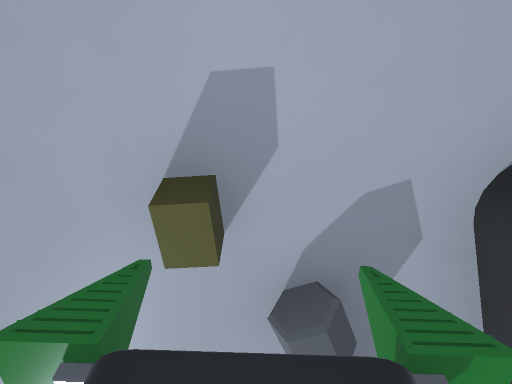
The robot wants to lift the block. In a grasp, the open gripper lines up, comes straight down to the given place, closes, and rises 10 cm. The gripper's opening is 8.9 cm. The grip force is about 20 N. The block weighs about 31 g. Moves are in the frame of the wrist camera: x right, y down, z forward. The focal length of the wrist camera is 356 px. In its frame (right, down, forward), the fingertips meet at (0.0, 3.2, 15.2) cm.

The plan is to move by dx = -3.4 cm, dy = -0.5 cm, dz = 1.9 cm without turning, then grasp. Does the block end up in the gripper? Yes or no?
No

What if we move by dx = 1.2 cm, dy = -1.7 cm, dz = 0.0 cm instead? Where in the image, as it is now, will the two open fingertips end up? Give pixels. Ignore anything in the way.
(178, 225) and (386, 231)

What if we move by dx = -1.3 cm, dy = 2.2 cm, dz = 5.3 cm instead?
(156, 284) and (310, 288)
